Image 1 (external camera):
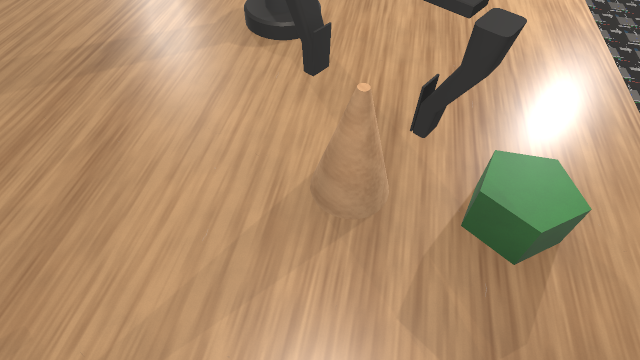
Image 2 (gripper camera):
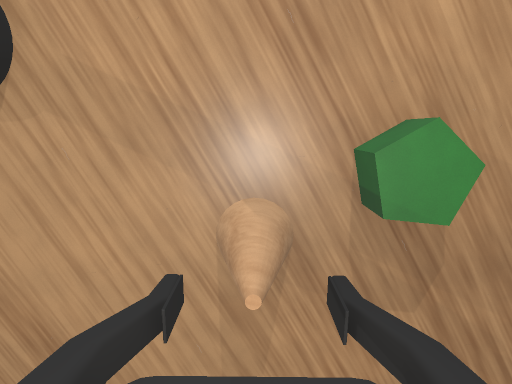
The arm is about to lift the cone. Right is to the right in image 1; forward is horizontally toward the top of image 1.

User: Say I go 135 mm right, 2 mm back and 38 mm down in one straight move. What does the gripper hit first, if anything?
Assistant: Nothing
